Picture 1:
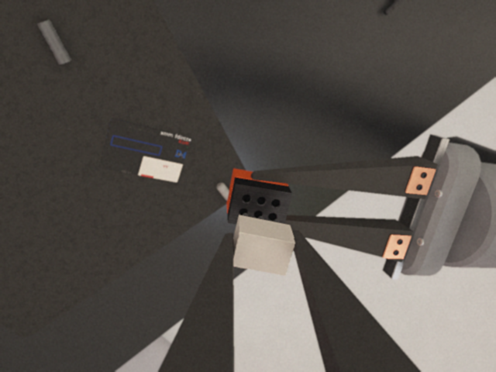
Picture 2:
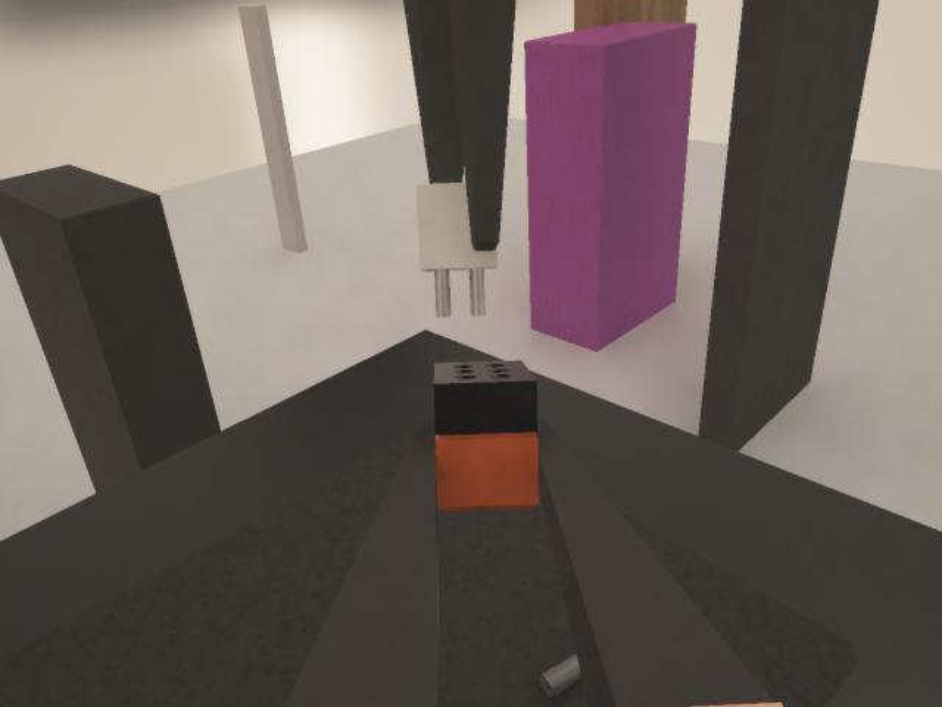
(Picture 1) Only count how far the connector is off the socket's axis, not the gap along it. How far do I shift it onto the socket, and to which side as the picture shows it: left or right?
2.7 mm to the right
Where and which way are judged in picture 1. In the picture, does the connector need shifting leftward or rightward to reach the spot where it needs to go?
It needs shifting rightward.
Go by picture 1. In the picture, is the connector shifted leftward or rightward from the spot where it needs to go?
It's shifted leftward.
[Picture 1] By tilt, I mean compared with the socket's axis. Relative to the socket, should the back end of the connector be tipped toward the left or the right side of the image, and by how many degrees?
Toward the right side, 2 degrees
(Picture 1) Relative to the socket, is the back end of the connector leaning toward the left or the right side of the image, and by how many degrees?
Toward the left side, 2 degrees
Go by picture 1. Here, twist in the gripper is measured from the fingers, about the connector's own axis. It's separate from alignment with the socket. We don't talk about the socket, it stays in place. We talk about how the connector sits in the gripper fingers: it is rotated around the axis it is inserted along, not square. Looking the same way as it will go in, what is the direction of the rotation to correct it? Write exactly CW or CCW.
CCW
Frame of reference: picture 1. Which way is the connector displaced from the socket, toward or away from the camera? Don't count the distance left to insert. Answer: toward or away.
away
